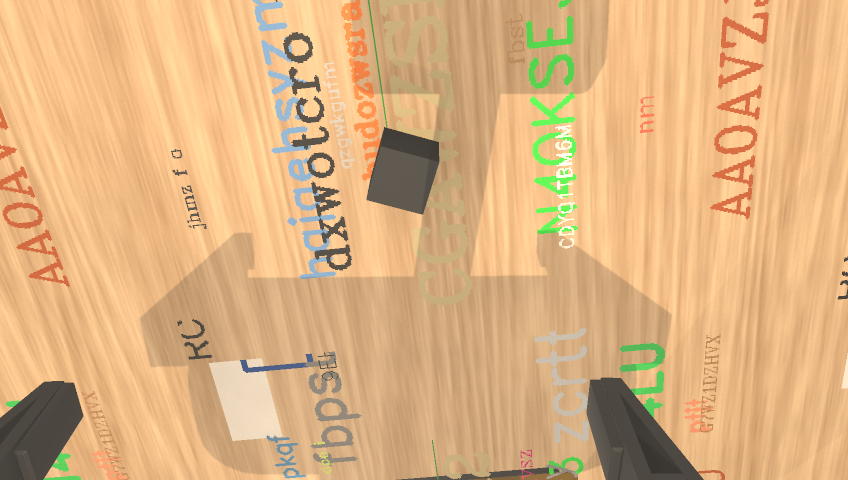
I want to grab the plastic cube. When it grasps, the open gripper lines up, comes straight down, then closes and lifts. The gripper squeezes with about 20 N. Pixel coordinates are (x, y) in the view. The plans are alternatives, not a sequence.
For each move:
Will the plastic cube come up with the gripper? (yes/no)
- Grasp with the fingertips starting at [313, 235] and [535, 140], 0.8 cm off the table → no
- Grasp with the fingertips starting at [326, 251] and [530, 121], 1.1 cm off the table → no
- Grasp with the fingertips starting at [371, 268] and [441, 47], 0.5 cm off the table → yes
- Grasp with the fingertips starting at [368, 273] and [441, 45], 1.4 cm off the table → yes
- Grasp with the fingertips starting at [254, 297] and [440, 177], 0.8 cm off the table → no
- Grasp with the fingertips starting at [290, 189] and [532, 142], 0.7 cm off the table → yes
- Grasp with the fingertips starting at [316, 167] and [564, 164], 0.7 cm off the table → yes
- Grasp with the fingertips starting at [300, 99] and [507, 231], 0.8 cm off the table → yes
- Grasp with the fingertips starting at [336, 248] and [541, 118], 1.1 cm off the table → no
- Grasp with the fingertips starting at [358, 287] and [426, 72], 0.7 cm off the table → yes
